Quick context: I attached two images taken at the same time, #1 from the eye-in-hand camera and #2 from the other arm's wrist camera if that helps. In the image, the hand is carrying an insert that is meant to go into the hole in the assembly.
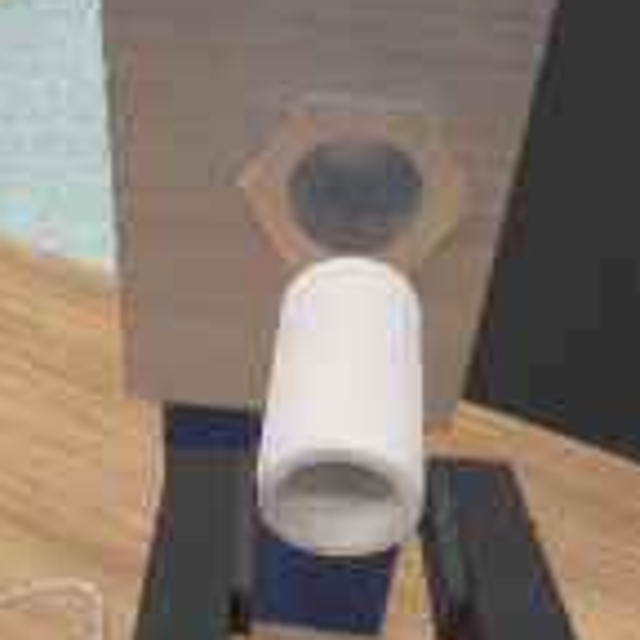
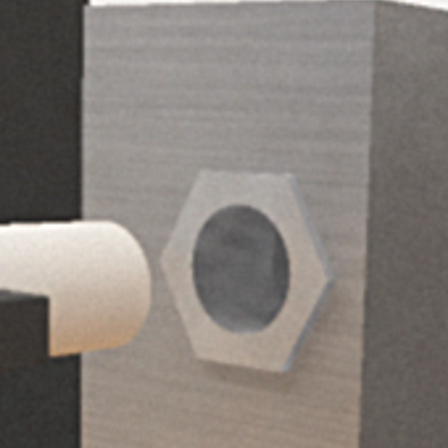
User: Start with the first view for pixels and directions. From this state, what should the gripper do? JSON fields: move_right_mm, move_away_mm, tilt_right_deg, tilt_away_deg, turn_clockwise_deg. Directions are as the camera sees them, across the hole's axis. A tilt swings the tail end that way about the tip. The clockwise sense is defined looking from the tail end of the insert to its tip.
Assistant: {"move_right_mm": -0.4, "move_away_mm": -0.3, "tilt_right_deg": 0, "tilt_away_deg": 0, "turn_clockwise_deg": 0}
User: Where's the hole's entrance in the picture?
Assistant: (354, 197)
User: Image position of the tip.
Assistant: (350, 315)
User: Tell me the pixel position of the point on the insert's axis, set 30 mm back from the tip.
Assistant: (338, 492)
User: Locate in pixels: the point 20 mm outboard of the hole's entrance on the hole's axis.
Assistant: (349, 275)
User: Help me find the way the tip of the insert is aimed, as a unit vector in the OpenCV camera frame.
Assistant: [0.13, -0.64, 0.76]
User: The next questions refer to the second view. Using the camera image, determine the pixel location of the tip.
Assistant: (105, 284)
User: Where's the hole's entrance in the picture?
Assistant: (239, 270)
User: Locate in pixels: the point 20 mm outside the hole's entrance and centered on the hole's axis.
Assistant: (146, 278)
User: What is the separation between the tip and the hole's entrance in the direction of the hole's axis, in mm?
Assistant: 28.3 mm
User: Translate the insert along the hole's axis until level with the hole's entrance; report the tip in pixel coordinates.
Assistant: (241, 272)
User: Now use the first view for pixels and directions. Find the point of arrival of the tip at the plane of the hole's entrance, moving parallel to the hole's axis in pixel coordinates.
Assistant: (357, 199)
